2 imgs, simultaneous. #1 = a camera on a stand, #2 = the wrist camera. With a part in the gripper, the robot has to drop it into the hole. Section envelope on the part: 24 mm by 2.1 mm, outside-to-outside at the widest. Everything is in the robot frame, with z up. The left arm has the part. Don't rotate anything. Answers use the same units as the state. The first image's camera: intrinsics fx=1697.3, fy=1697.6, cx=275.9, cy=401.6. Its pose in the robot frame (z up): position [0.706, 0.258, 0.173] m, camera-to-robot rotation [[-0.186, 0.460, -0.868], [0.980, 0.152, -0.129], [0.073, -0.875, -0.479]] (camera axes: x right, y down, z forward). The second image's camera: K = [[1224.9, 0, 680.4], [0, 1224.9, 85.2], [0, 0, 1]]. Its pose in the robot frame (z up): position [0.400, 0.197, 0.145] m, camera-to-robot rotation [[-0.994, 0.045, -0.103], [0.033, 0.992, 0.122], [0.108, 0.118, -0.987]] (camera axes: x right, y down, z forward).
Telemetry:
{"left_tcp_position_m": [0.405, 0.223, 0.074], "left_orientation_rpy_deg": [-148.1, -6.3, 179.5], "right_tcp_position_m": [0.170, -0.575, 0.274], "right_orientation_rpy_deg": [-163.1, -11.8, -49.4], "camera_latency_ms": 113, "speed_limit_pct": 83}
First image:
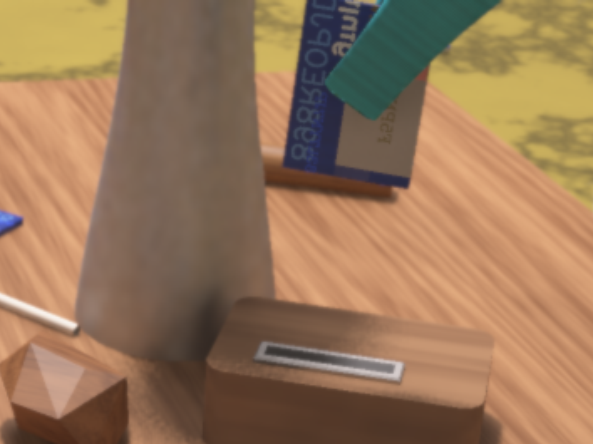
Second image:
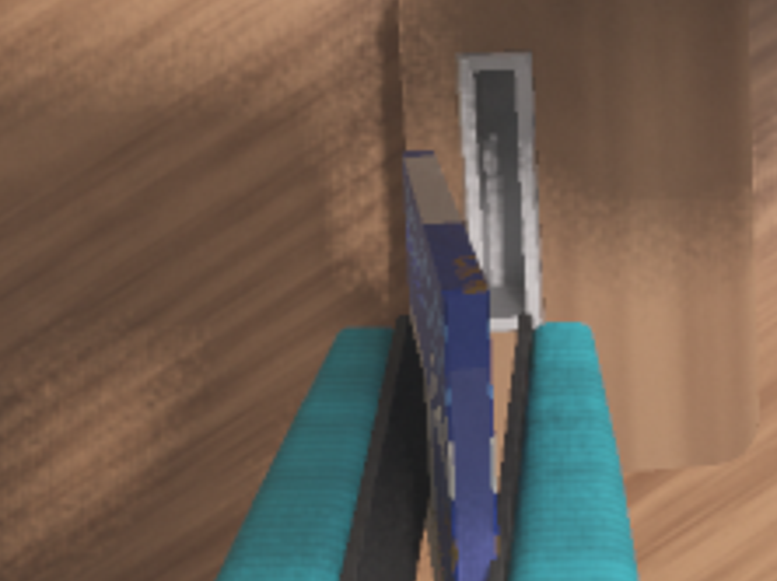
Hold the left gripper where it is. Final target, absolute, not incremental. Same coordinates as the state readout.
[0.405, 0.223, 0.074]
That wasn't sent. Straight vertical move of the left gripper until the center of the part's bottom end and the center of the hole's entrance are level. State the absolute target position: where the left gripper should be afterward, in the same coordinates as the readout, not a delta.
[0.405, 0.223, 0.034]
